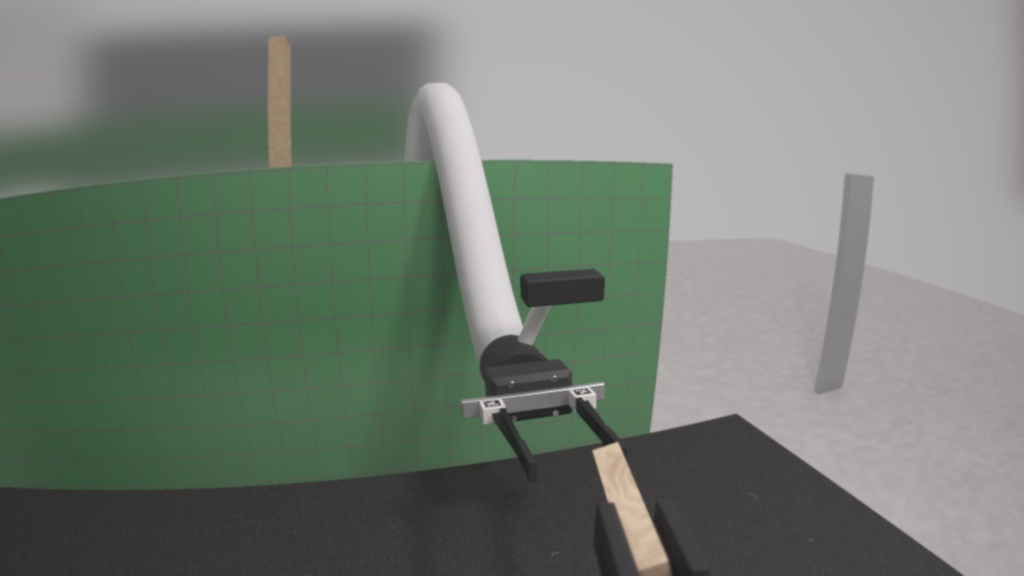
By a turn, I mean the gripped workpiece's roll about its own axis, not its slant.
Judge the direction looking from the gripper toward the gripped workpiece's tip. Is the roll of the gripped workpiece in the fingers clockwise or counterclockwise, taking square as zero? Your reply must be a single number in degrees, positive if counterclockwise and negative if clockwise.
19

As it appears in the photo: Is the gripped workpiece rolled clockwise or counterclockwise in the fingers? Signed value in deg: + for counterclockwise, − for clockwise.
19

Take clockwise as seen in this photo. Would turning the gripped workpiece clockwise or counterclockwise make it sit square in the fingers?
clockwise

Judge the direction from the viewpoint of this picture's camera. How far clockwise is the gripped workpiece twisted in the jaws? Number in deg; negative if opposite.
-19

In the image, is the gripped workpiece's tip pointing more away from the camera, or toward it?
away
